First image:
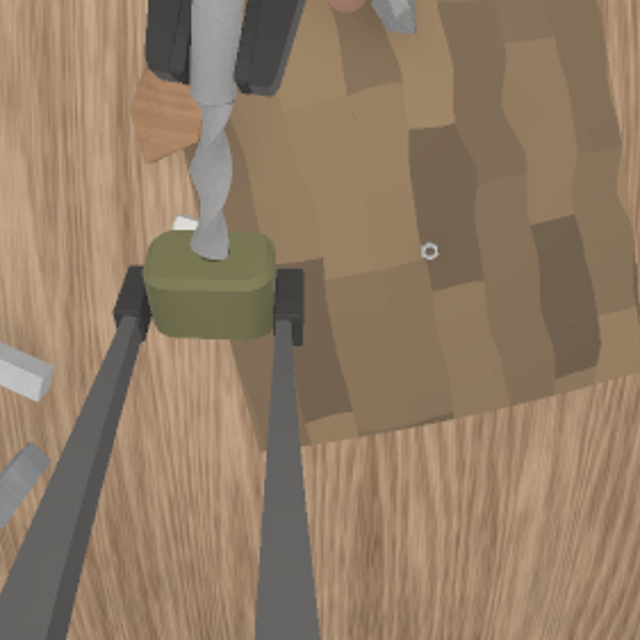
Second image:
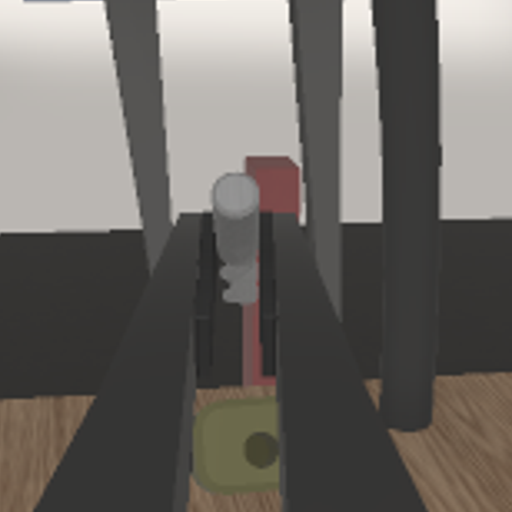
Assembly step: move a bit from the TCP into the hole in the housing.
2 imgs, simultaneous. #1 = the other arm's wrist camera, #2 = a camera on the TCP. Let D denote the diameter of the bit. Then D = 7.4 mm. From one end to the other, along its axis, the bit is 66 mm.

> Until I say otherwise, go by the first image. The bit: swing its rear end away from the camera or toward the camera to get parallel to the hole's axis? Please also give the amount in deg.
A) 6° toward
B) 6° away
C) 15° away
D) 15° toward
B
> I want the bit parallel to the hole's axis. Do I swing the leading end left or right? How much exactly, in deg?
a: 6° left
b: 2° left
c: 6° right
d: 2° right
c
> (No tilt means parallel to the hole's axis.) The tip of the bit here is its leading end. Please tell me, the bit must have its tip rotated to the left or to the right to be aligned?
To the right.
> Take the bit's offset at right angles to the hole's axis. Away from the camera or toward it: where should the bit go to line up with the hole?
Away from it
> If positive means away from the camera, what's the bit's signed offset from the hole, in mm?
-32 mm
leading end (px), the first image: [208, 251]
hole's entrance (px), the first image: [213, 250]
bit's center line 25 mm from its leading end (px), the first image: [211, 151]
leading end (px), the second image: [240, 295]
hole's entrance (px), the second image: [261, 449]
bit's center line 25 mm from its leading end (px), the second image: [238, 264]
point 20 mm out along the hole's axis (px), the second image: [274, 446]
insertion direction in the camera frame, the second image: [-0.12, 0.19, 0.97]
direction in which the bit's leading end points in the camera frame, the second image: [0.01, 0.26, 0.97]
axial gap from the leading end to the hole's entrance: 30 mm
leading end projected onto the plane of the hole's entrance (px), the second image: [225, 317]
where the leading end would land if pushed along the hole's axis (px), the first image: [223, 348]
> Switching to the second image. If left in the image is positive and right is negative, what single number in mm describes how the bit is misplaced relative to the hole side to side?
+9 mm
